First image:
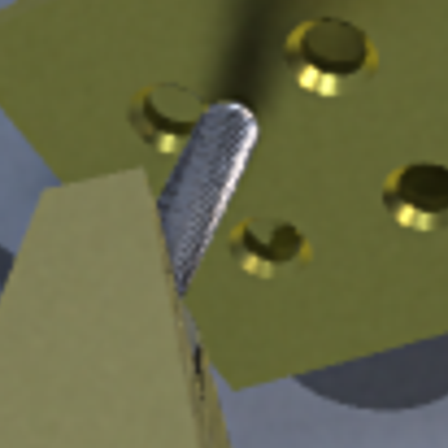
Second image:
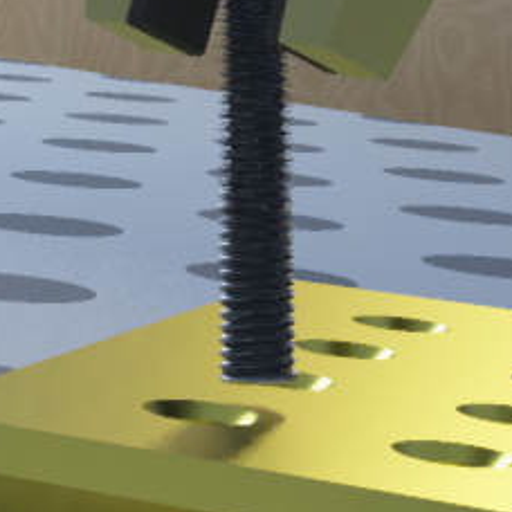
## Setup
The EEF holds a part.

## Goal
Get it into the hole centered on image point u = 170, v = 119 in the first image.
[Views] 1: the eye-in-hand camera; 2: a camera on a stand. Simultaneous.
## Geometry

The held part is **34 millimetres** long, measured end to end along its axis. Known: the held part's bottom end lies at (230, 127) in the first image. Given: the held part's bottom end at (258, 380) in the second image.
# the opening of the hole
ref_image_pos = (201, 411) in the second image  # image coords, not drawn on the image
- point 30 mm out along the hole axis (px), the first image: (84, 339)
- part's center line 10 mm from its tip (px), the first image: (200, 186)
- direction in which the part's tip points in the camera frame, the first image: [0.32, -0.50, 0.81]
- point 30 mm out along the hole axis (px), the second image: (241, 4)
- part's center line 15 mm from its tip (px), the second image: (256, 181)
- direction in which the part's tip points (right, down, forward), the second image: [0.03, 1.00, 0.08]
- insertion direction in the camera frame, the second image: [-0.07, 0.99, 0.15]
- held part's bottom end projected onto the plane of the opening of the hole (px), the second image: (255, 404)
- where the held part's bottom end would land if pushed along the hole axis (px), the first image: (234, 115)
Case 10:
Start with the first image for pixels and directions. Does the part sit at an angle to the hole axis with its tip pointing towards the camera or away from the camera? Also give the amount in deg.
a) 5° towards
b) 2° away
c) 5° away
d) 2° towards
c
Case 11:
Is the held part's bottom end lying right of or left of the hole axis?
right
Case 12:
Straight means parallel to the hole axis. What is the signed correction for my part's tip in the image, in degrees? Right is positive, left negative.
-5°
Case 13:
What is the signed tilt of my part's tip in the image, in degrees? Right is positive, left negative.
5°
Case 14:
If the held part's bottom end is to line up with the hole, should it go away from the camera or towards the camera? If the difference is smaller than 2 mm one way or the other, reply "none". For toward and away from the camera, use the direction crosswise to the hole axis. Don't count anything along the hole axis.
away
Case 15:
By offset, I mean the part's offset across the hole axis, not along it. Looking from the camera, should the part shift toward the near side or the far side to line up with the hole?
Far side
